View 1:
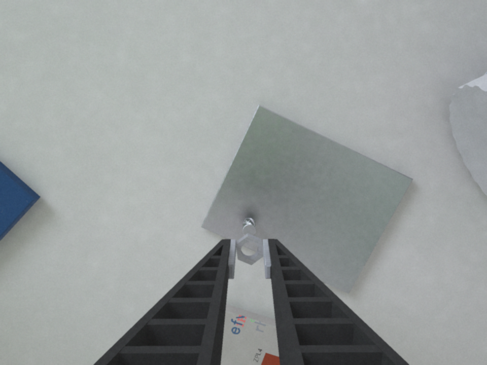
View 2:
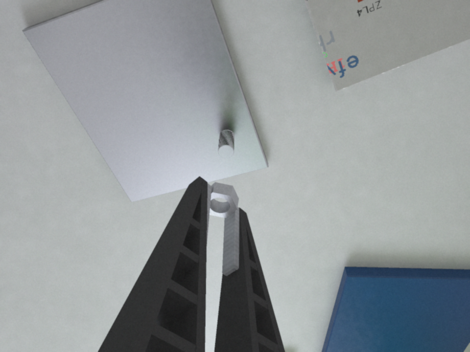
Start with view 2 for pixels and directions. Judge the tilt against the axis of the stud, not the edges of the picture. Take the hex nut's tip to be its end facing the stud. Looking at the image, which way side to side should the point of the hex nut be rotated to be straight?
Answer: Left
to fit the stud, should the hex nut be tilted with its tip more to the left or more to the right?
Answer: left
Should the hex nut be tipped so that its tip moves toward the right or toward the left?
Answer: Its tip should move toward the left.
